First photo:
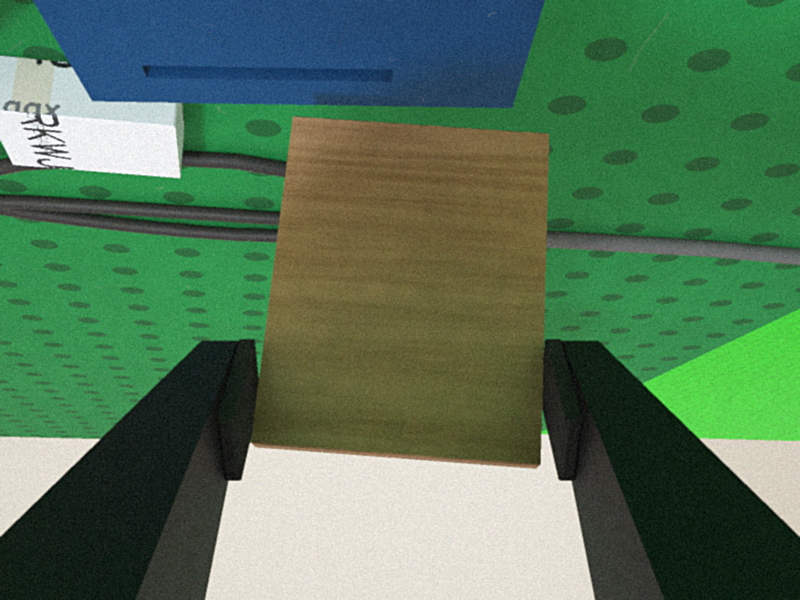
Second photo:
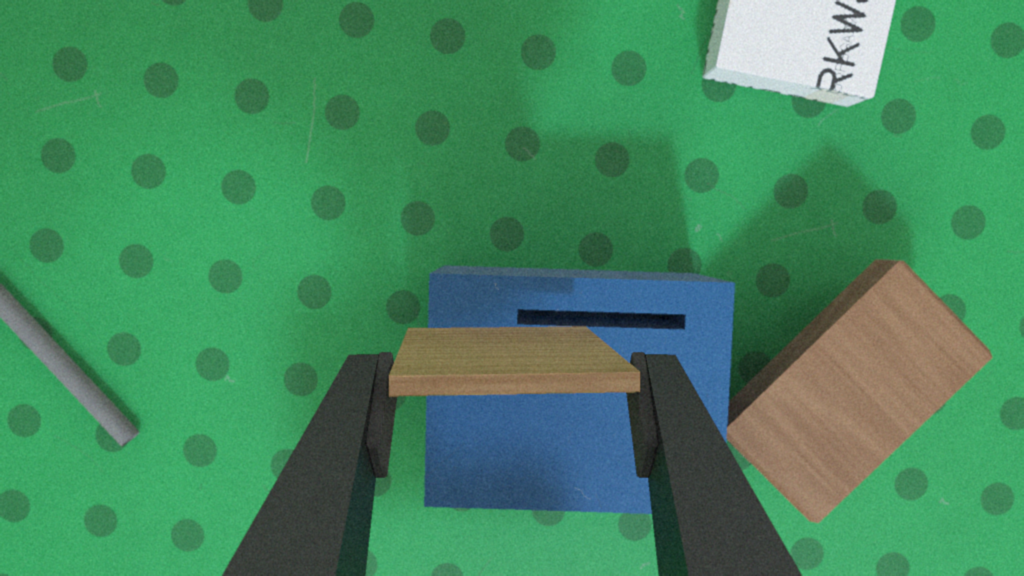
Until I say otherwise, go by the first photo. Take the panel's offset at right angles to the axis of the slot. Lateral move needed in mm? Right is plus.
-23.4 mm
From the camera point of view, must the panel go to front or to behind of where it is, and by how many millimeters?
To behind, 3.7 mm
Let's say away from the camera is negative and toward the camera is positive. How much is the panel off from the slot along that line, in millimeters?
+3.7 mm
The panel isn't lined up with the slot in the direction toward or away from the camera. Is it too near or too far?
Too near
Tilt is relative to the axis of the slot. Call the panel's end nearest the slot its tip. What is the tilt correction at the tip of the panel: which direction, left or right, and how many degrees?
Left, 4°
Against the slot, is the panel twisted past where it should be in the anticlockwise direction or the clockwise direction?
anticlockwise
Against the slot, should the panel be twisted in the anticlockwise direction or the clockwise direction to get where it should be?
clockwise
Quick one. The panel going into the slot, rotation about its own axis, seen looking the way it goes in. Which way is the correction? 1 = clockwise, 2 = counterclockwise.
1
